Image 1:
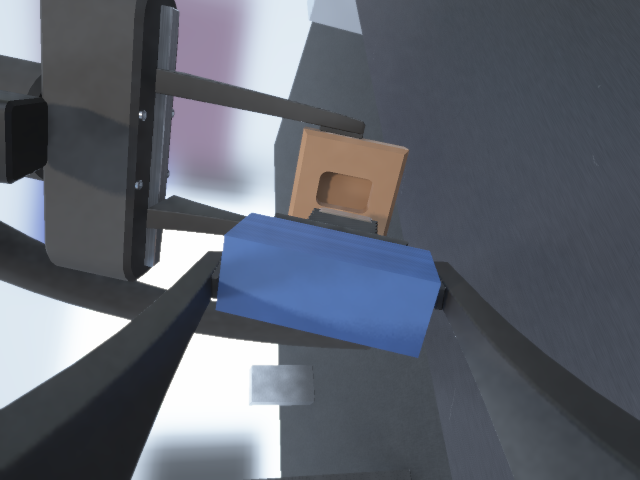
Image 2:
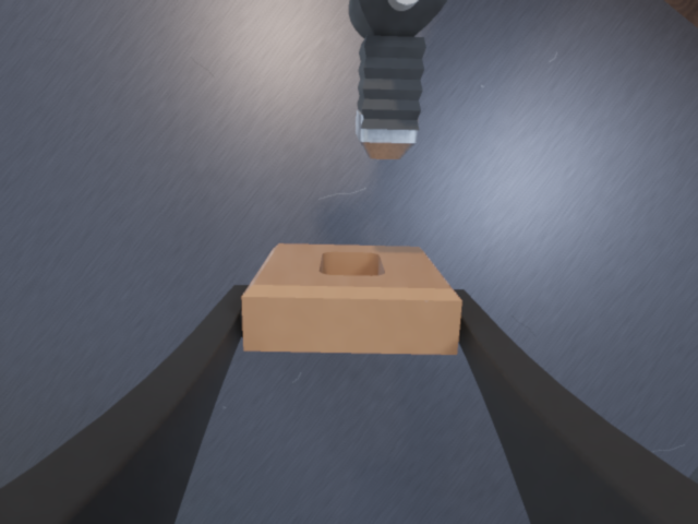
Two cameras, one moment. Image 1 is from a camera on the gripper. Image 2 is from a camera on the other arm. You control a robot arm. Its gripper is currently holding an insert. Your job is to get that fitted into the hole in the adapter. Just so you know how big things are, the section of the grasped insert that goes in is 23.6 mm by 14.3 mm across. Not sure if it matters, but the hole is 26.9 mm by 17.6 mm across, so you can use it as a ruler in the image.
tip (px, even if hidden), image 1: [343, 225]
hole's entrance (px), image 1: [344, 192]
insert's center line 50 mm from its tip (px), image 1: [331, 266]
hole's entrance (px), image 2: [351, 262]
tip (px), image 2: [383, 155]
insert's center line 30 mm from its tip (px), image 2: [389, 31]
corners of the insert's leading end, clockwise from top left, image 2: [366, 151], [395, 152], [401, 159], [369, 158]
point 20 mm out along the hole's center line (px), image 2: [353, 192]
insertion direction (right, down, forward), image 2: [-0.02, 0.97, 0.25]
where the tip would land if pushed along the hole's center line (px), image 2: [378, 263]
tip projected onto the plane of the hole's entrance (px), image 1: [341, 207]

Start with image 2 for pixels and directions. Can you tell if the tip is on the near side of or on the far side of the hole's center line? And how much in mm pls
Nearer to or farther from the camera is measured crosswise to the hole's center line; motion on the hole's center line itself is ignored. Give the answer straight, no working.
far side, 0.6 mm

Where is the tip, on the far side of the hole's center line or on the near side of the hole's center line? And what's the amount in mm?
far side, 0.6 mm

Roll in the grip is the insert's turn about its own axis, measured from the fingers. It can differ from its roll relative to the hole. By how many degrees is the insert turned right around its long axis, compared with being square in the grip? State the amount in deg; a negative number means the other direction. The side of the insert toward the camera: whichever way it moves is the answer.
-8

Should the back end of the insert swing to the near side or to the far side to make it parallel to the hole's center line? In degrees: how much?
far side, 7°

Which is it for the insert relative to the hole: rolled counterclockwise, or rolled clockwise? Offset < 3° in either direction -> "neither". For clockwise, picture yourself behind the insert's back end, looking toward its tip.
neither
